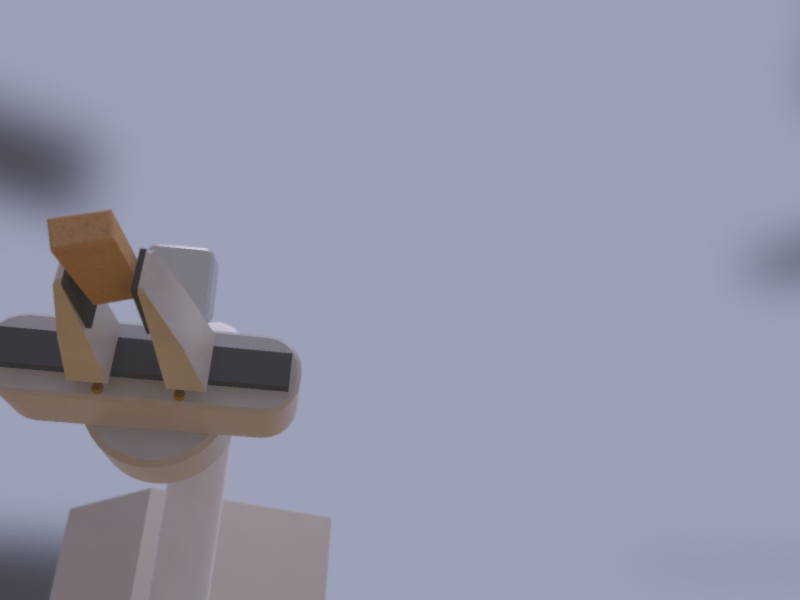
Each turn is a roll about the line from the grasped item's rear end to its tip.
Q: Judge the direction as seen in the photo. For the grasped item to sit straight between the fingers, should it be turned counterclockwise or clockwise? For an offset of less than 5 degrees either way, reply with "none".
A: Clockwise

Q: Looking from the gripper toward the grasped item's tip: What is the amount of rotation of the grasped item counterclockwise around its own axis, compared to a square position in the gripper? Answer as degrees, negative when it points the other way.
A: -17

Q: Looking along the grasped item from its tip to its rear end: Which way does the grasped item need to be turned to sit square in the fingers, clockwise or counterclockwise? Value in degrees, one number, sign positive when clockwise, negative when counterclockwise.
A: 17
